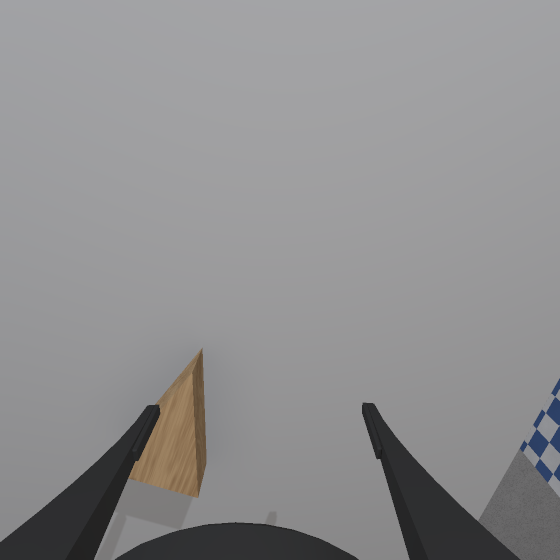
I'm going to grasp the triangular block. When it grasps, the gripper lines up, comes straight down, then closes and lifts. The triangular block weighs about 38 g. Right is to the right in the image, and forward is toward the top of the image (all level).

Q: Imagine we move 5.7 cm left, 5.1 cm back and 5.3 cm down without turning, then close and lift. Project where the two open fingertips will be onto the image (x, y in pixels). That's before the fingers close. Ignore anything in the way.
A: [99, 425] and [244, 424]

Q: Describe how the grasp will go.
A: It's held firmly, and lifts cleanly.
